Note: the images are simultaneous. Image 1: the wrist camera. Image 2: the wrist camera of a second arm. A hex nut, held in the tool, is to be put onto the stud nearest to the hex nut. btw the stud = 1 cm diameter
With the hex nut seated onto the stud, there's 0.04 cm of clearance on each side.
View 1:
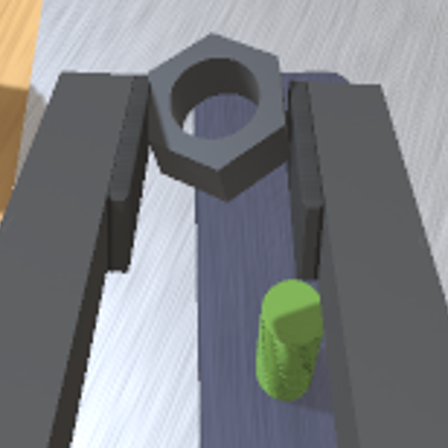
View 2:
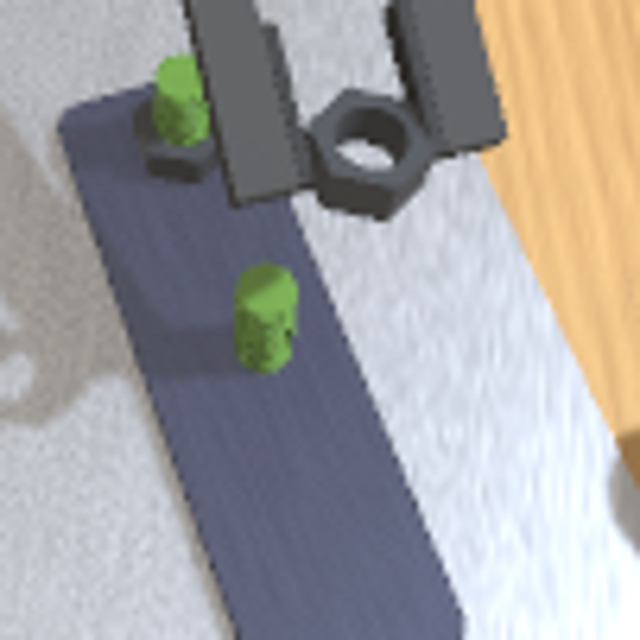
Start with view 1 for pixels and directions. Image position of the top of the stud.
[294, 310]

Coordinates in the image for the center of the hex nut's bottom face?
[224, 132]

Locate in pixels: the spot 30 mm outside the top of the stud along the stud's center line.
[312, 209]

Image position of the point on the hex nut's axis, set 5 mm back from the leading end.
[218, 112]

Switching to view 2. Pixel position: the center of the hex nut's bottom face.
[360, 172]

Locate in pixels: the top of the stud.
[266, 288]

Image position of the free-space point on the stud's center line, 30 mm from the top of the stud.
[271, 198]

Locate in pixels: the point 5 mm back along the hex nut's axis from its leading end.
[367, 151]

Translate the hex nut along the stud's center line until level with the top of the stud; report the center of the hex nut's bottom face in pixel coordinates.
[344, 296]

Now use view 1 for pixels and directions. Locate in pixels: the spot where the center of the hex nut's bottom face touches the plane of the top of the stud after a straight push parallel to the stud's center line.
[218, 278]

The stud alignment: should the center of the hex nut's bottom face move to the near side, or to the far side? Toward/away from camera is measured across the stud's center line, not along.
Near side

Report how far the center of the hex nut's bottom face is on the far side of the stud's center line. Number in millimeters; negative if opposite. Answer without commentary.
3.2

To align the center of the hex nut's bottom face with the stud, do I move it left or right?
Right

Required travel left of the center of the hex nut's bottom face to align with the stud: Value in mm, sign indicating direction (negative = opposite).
-12.2

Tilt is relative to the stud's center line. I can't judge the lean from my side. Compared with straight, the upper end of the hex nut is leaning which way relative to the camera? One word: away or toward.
toward
